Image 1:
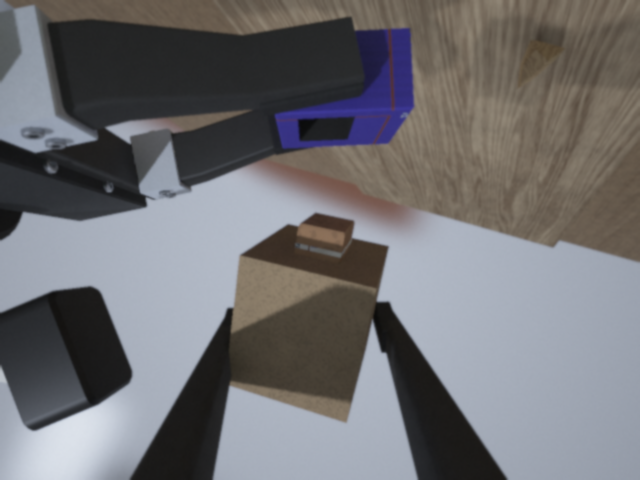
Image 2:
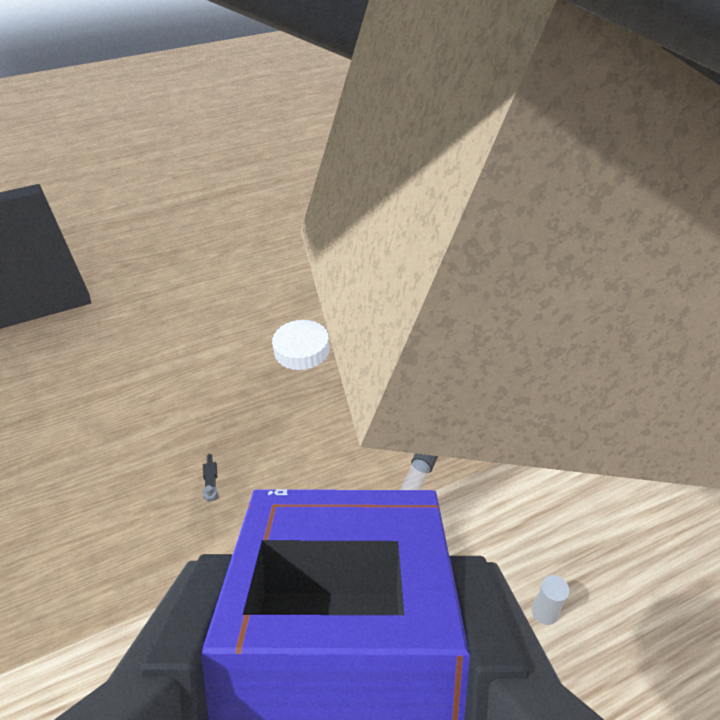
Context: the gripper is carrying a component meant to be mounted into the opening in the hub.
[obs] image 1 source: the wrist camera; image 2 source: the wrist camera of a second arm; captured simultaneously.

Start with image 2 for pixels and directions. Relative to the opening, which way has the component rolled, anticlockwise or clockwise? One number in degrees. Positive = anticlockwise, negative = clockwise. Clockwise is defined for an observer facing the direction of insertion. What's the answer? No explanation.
14.1
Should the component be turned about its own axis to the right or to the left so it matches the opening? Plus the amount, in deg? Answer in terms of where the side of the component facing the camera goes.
14.1 deg left
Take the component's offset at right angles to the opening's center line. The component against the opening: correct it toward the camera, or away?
toward the camera
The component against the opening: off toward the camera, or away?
away
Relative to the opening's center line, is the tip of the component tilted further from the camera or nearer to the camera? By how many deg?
10.3 deg further
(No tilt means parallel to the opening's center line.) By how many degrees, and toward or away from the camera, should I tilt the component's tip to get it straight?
10.3 degrees, toward the camera.
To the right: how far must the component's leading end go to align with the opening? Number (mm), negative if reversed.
-21.9
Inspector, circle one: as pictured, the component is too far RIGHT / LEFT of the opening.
Right
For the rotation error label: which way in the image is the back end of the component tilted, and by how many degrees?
Right, 19.4°
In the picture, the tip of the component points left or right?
left
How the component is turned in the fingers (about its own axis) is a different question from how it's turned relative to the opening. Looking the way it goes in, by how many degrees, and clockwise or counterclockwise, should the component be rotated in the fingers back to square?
It should be rotated 15.9° clockwise back to square.
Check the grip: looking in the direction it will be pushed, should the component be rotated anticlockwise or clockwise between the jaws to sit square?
It should be rotated clockwise between the jaws.
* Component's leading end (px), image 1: (328, 221)
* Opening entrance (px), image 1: (324, 130)
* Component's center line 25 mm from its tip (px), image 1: (318, 282)
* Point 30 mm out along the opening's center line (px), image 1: (328, 221)
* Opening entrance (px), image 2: (326, 574)
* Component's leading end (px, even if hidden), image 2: (476, 412)
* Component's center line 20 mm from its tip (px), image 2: (542, 293)
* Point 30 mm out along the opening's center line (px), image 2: (323, 402)
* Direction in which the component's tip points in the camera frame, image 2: [-0.32, 0.80, 0.50]
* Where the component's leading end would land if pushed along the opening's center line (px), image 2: (464, 570)
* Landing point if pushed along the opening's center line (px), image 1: (325, 148)
